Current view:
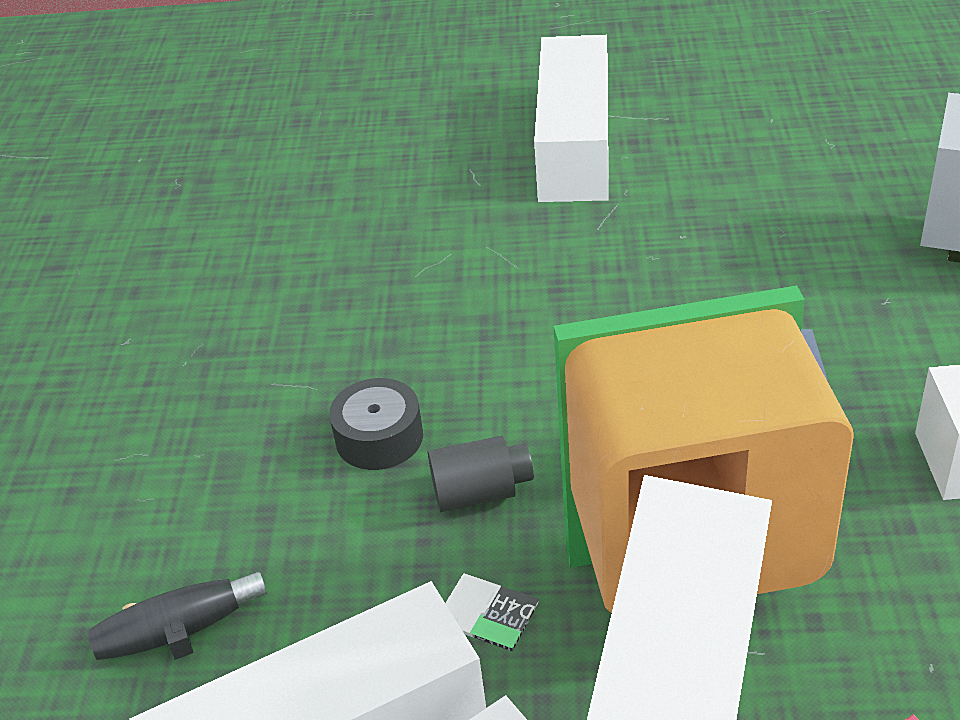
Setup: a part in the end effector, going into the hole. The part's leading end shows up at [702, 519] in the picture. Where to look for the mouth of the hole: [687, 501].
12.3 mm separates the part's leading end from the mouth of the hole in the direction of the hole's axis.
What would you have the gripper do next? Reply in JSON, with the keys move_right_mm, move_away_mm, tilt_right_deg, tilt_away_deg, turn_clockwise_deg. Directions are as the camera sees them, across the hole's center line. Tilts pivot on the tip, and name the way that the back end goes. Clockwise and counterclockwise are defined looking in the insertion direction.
{"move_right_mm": -2.5, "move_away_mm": 4.6, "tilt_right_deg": 27, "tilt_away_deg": -4, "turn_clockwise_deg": -2}
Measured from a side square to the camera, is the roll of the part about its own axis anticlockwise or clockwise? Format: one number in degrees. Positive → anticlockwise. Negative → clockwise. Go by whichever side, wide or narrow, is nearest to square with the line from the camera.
1
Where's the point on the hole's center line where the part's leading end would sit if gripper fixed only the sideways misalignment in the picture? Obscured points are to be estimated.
[698, 531]
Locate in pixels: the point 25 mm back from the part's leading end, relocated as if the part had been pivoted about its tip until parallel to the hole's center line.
[727, 584]
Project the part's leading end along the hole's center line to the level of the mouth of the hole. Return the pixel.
[691, 489]
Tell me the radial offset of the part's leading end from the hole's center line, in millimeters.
5.2
